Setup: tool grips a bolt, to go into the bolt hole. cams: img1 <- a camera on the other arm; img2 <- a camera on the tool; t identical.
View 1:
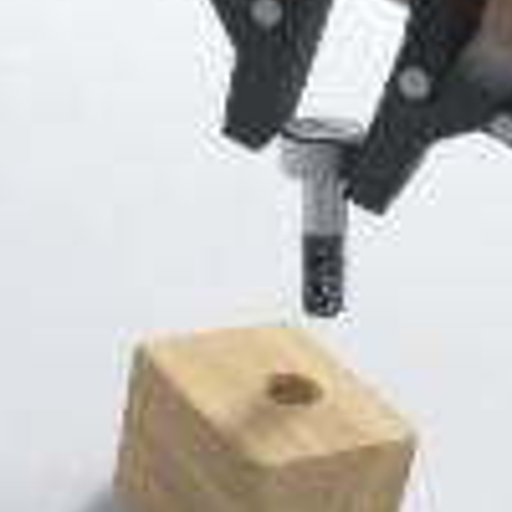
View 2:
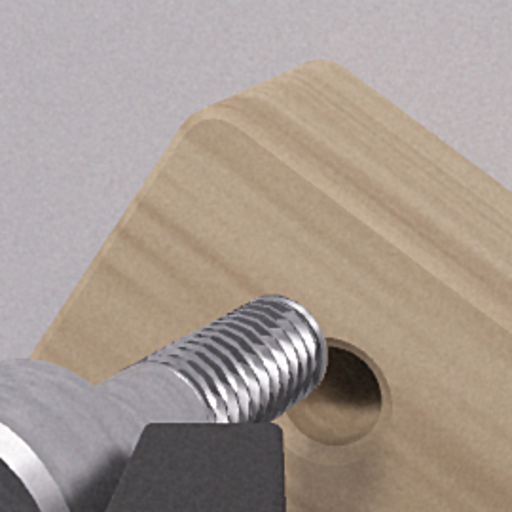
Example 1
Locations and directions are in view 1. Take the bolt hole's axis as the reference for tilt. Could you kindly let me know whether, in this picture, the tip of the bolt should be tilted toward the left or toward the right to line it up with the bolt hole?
The tip should be tilted toward the left.
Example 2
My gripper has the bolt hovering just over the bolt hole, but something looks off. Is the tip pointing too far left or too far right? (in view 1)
Too far right.
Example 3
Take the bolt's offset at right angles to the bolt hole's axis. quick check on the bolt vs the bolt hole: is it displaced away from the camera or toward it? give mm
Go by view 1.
away from the camera, 8.3 mm
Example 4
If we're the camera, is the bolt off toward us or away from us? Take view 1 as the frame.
away from us
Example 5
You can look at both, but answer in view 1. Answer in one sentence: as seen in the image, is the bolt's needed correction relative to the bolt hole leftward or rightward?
Its needed correction is leftward.
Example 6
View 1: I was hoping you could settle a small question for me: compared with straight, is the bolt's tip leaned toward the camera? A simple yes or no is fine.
Yes
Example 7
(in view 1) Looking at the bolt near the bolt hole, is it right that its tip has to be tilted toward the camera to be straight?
No
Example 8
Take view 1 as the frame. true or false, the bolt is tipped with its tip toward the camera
true
